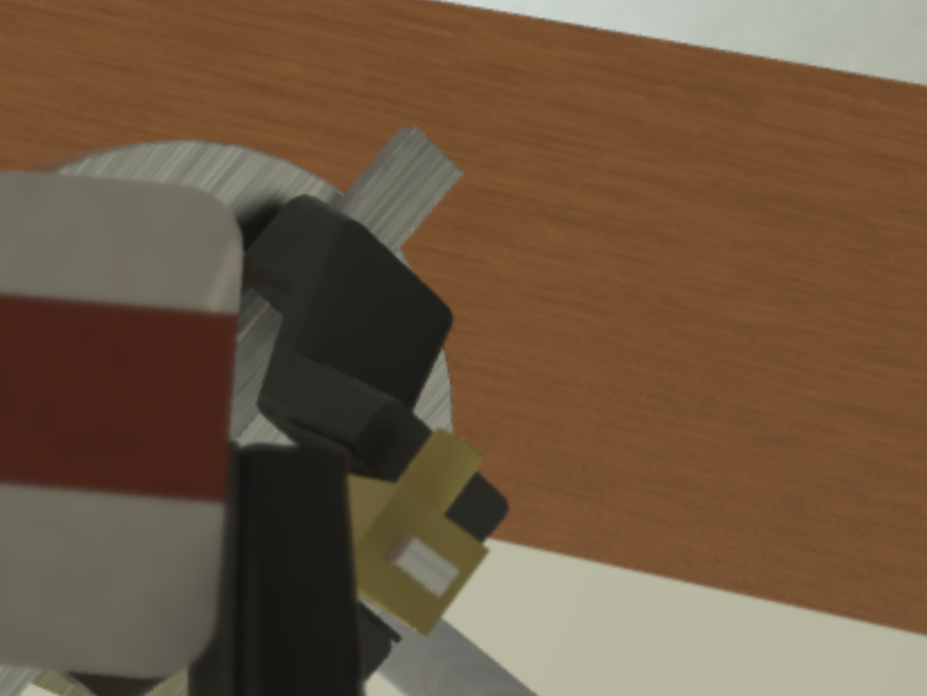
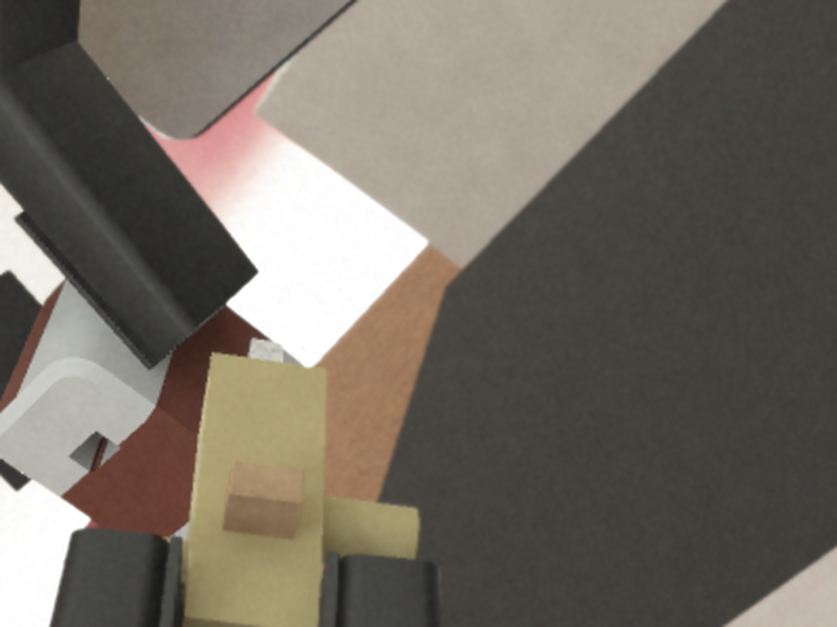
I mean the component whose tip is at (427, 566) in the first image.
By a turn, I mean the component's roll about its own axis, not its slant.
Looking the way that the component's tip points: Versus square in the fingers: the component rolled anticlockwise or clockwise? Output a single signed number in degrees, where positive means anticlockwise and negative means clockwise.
-4
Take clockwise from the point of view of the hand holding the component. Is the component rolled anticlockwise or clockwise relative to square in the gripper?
Clockwise
